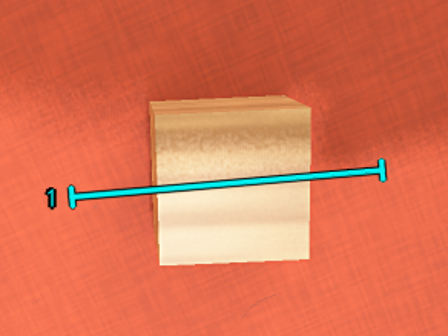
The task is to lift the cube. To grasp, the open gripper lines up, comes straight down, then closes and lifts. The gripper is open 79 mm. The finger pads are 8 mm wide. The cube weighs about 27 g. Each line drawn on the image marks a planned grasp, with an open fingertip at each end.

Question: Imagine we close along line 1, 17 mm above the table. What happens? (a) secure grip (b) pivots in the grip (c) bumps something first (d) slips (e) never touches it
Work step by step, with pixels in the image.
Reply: Open fingertips: (72, 197) and (382, 170)
Way in: clear.
The fingers overlap it by 19 mm from their tips.
Width at the pads: 35 mm
Once gripped, the pads press on it head-on.
Weight: about 27 g
Center of mass: (225, 176), 2 mm horizontally from the middle of where it's gripped
The pads can hold that.
Answer: a
